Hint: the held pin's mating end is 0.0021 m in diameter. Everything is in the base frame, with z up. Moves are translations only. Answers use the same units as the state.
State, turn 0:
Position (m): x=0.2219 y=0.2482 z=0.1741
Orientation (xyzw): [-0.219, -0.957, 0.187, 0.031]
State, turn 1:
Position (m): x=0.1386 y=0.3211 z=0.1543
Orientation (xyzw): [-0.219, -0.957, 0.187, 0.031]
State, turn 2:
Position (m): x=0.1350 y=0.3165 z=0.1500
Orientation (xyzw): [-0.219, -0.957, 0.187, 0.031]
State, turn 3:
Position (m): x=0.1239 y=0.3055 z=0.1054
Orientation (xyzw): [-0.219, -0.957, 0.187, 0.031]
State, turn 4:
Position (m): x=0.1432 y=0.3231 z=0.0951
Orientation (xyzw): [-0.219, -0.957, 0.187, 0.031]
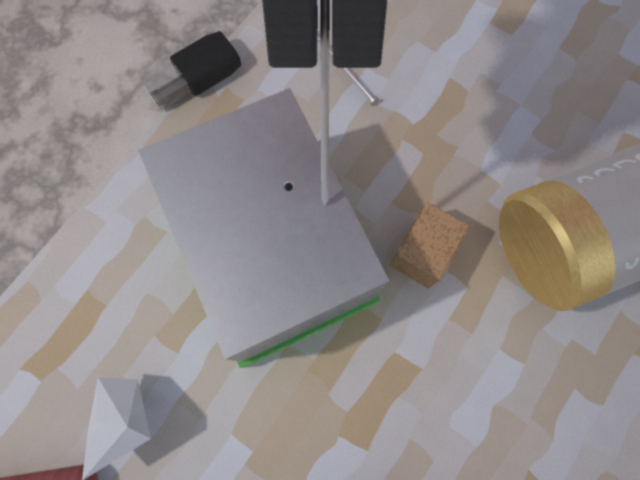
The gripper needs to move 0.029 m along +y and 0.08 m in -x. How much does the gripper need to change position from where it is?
x=-0.0800 y=0.0290 z=0.0000
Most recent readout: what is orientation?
[-0.219, -0.957, 0.187, 0.031]
